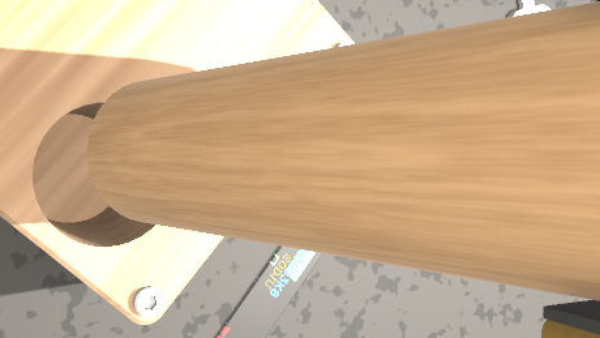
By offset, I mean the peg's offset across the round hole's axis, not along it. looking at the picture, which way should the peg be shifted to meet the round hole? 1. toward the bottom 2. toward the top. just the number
1
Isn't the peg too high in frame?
Yes
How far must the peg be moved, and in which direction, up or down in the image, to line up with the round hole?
5.1 mm down
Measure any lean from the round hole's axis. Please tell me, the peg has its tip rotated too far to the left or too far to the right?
Too far to the left.
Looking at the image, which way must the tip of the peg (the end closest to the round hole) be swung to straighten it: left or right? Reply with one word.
right
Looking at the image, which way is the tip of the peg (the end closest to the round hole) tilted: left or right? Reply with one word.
left
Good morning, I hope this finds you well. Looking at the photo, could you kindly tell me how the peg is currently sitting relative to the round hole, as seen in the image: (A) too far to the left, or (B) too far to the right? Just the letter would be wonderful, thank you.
B
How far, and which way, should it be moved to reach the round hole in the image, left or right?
6.9 mm left
